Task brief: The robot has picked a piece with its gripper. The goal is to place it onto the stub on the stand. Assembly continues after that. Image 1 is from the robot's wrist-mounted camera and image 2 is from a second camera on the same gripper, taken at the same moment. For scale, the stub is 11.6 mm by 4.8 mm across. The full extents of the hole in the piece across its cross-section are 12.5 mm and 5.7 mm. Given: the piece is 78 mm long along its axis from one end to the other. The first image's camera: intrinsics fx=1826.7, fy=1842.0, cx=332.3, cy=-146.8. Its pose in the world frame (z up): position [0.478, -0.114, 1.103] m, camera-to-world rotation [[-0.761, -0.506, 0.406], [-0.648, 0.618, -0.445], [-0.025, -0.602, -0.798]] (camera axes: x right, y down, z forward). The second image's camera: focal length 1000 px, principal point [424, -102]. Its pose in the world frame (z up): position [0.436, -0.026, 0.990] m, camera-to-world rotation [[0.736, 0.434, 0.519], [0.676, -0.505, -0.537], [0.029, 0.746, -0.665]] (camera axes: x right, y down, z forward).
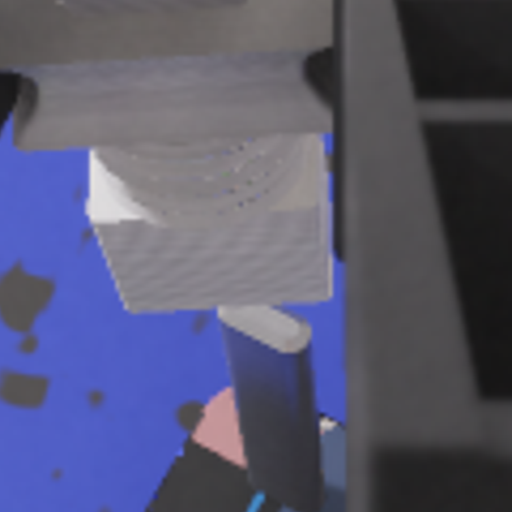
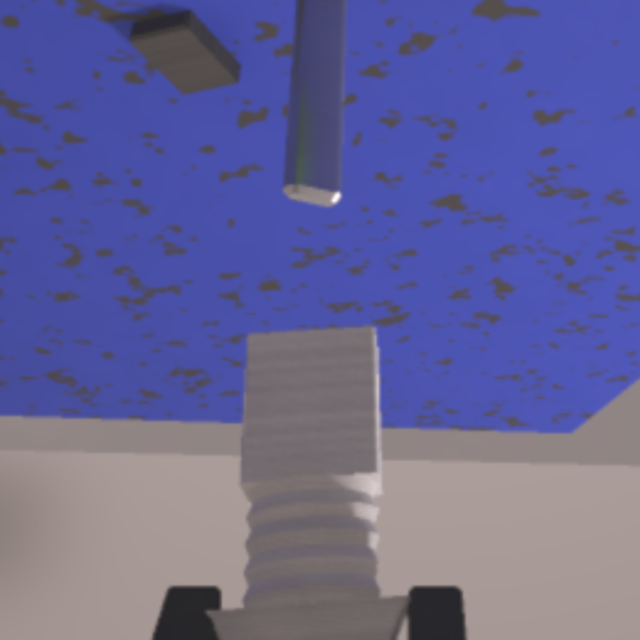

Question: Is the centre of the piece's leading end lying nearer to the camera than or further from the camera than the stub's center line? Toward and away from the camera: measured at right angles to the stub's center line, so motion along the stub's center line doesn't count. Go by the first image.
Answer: nearer
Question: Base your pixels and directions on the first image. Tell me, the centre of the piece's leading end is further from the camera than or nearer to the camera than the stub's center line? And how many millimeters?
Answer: 3.5 mm nearer
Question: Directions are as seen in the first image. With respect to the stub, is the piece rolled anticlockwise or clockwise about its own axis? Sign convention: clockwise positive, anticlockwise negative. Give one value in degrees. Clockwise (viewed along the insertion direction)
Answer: -30
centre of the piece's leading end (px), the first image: [228, 242]
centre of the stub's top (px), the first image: [263, 314]
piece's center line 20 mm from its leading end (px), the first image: [205, 151]
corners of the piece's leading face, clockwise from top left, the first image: [128, 185], [328, 172], [333, 302], [124, 315]
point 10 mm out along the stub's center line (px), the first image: [257, 277]
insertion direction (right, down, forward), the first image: [0.03, 0.60, 0.80]
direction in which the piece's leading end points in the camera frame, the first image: [0.06, 0.58, 0.81]
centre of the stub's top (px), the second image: [311, 200]
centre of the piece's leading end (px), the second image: [314, 343]
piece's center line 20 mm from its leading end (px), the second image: [313, 479]
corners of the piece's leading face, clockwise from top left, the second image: [246, 332], [374, 324], [377, 353], [257, 361]
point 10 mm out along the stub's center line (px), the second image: [309, 252]
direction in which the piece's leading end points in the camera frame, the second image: [-0.06, -0.73, 0.68]
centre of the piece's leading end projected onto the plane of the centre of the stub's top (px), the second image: [320, 190]
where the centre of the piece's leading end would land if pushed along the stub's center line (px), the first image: [245, 347]
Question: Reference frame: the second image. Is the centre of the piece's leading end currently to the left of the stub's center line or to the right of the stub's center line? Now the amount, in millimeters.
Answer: 1.6 mm right
